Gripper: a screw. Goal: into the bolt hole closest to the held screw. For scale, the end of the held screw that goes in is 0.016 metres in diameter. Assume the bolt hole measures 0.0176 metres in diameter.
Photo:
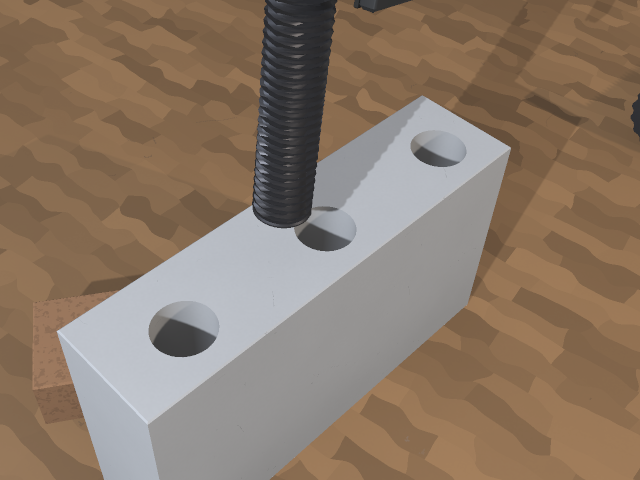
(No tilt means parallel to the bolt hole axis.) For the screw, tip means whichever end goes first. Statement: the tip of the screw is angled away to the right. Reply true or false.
false
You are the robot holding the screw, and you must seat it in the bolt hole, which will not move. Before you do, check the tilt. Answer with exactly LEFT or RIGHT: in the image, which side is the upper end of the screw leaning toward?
RIGHT
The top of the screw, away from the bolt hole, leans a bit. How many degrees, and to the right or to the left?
3.3° to the right
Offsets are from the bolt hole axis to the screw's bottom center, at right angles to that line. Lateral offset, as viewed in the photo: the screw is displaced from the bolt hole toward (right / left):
Left
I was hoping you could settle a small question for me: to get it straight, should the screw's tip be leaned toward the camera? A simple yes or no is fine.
No
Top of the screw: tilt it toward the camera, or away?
Toward
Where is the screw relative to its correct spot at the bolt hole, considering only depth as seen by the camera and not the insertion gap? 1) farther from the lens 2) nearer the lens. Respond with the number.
2
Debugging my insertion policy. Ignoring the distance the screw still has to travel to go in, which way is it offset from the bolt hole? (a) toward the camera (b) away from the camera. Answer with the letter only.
a
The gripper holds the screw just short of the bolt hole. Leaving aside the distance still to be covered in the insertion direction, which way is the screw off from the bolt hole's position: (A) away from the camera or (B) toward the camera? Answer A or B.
B
